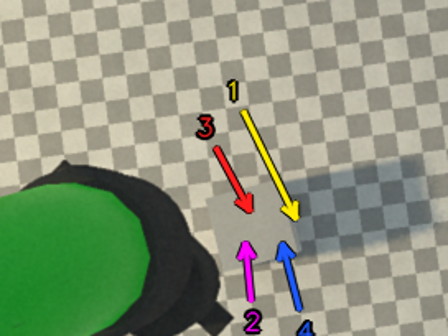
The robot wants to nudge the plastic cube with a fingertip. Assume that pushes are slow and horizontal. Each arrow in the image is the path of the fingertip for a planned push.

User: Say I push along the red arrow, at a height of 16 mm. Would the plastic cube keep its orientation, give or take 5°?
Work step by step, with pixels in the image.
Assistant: The push goes from (216, 148) to (249, 210).
In the image, it goes mostly down.
The center of mass is at (255, 225).
The push's line passes through the center of mass.
Pushing down, through the center of mass, slides it with almost no turn.
Answer: Yes
